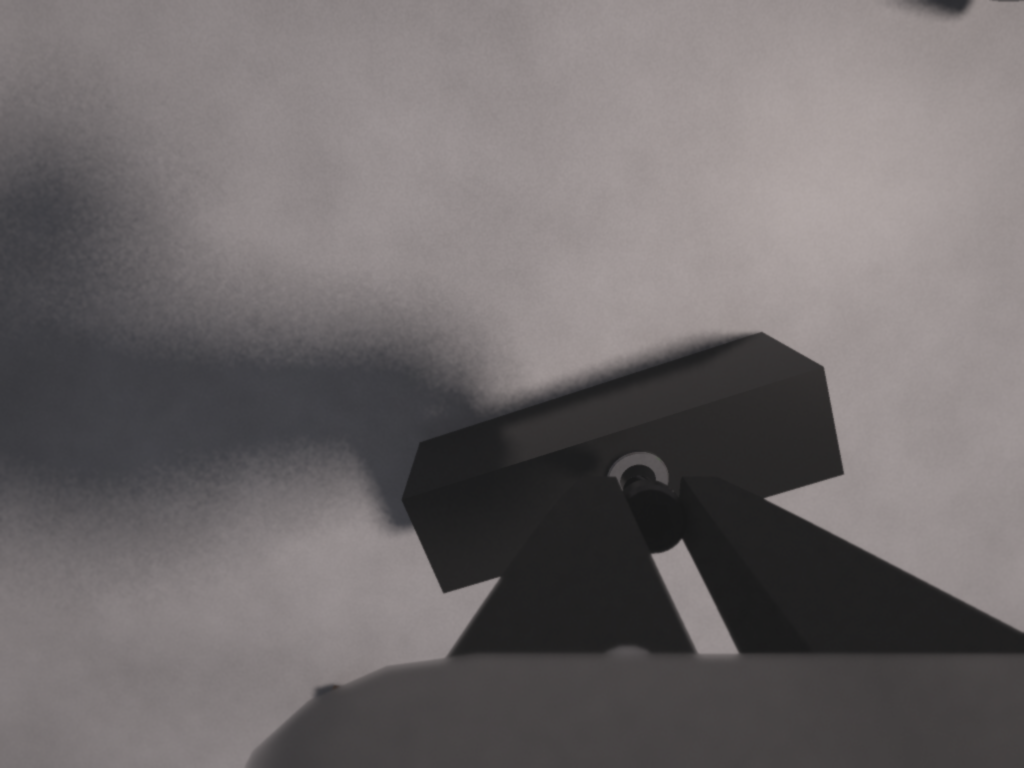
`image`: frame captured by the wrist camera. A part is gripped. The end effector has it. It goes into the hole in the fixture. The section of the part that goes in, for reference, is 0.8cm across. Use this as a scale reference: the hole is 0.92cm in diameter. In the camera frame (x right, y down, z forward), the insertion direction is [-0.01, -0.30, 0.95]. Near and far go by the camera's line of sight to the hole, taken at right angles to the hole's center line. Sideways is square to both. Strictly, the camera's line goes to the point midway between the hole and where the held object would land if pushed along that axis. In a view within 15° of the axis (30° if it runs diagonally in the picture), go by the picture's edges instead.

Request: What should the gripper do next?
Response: Tilt the part's tail end 21° farther from the camera, pivoting on its tip. Move the part 0.8 mm right and 6.3 mm farther from the camera. Then guide it straight in.

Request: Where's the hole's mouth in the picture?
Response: [638, 480]

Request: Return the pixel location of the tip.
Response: [639, 492]

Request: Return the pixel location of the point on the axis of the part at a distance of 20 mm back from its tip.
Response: [647, 508]

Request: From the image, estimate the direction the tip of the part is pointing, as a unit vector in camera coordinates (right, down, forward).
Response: [0.14, 0.03, 0.99]

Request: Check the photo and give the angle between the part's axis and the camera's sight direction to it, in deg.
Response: 10

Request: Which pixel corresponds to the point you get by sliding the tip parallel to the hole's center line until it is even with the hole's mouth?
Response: [626, 461]

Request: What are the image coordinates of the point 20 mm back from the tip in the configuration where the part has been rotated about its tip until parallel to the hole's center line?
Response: [661, 541]

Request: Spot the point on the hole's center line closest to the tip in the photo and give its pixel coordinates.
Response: [652, 512]
